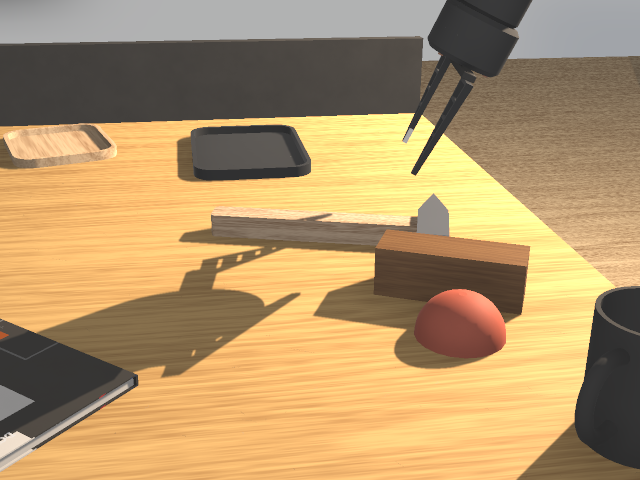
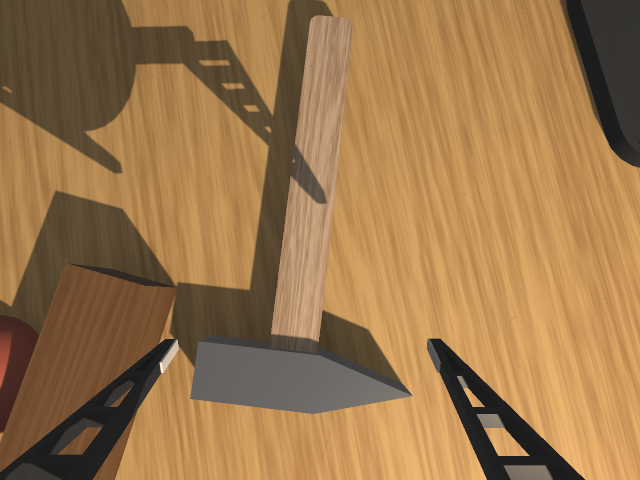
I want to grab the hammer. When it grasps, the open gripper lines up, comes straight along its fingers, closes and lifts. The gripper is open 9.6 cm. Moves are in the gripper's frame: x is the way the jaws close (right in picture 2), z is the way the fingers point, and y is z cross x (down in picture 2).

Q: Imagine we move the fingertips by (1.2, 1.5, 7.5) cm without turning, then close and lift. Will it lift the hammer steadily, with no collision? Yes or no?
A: No

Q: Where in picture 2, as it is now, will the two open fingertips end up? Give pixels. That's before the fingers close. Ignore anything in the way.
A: (248, 296) and (414, 295)

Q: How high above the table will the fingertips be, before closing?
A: 0.8 cm

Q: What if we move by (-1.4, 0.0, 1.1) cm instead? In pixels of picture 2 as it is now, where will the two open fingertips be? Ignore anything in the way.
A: (154, 329) and (386, 329)

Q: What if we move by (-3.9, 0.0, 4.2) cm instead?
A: (131, 297) and (326, 296)

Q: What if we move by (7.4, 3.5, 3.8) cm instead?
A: (360, 363) and (553, 363)

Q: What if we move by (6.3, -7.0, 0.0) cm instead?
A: (341, 160) and (633, 157)

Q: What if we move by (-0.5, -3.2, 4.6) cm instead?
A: (195, 231) and (396, 229)

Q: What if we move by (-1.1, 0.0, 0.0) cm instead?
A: (149, 344) and (397, 343)

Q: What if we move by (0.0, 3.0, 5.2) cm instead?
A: (220, 340) and (398, 339)

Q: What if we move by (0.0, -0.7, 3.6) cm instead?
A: (204, 290) and (408, 289)
